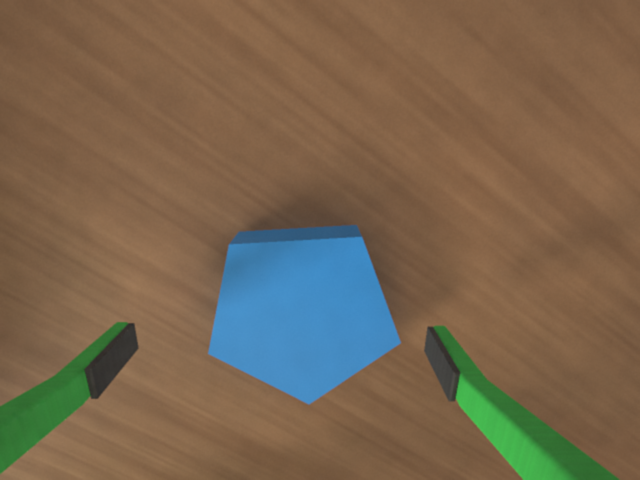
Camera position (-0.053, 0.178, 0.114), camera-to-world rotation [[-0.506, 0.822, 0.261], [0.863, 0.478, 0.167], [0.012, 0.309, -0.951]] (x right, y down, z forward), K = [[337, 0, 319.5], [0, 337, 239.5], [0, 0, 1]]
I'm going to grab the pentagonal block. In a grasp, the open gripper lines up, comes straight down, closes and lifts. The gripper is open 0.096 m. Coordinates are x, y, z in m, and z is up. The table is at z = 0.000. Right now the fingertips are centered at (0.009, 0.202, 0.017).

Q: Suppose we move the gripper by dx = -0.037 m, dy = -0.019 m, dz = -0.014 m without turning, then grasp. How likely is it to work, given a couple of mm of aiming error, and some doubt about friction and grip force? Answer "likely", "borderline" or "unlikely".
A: unlikely

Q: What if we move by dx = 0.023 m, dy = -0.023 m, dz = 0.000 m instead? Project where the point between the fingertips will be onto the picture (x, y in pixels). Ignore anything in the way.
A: (191, 358)

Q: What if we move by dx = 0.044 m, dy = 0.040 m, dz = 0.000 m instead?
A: (319, 465)

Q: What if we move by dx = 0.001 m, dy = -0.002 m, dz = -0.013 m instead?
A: (279, 315)

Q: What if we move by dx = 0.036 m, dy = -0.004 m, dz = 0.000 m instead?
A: (224, 406)
